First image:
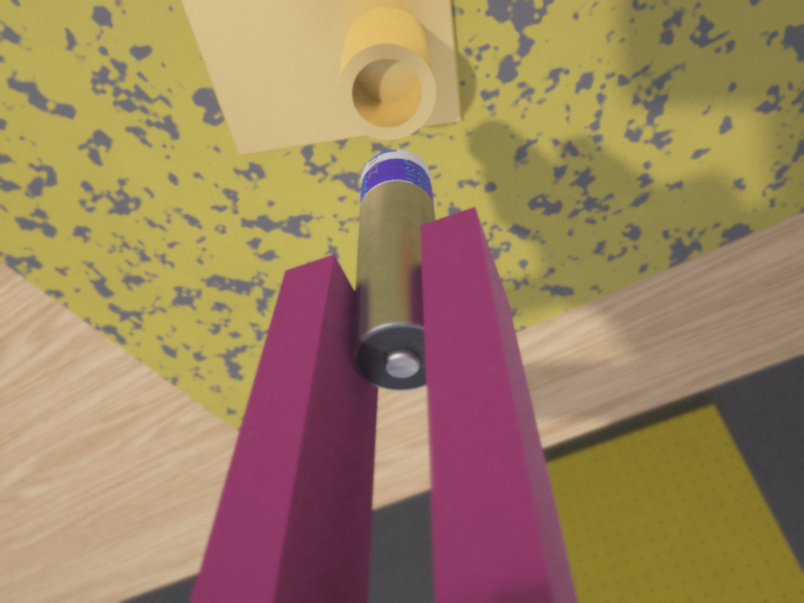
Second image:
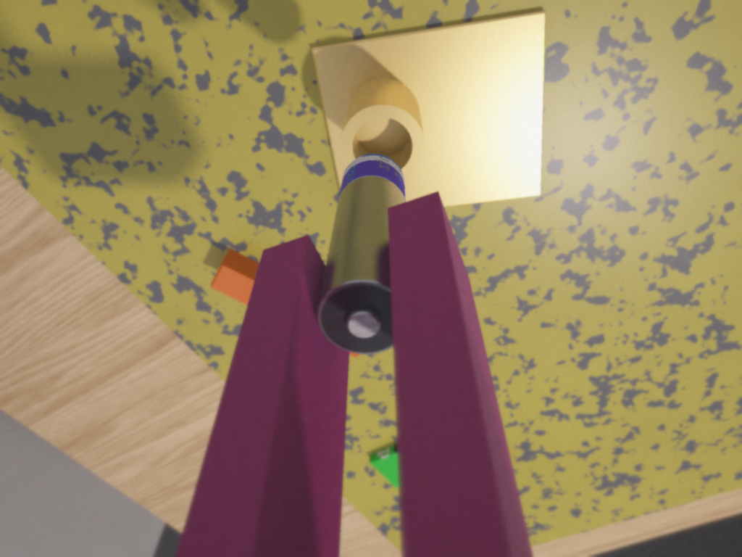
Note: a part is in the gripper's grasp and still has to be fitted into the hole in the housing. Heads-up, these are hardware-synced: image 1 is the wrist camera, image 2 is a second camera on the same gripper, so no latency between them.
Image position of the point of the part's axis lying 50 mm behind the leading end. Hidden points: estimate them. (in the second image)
(363, 320)
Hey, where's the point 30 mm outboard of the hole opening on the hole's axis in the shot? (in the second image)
(380, 191)
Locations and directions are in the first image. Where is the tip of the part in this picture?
(395, 180)
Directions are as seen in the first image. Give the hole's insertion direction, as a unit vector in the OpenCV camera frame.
[-0.02, -0.67, 0.74]
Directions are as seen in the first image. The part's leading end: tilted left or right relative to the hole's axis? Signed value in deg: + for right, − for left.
0
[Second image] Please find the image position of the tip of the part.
(373, 183)
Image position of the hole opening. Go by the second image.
(382, 147)
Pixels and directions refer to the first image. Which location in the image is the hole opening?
(386, 94)
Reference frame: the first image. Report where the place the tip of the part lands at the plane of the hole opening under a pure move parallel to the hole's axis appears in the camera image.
(393, 110)
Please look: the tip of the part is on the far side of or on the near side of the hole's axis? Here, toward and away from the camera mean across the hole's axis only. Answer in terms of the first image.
Far side
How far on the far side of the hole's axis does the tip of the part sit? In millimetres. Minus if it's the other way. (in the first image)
4.0
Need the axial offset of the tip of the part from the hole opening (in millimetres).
34.4 mm
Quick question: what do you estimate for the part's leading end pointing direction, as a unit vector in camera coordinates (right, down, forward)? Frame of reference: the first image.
[-0.02, -0.67, 0.75]
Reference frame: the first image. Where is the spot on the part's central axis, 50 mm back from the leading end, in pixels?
(401, 360)
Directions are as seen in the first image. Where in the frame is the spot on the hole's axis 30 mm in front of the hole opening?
(387, 152)
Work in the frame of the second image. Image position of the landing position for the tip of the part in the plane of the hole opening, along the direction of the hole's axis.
(376, 133)
